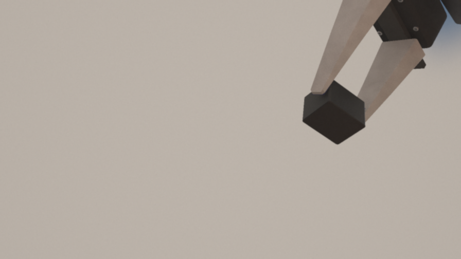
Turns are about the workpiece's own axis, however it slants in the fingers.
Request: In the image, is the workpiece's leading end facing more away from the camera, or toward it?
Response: toward
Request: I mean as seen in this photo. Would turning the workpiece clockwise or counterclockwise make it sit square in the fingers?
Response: clockwise
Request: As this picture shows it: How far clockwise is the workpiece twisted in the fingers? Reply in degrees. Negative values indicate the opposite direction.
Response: -18
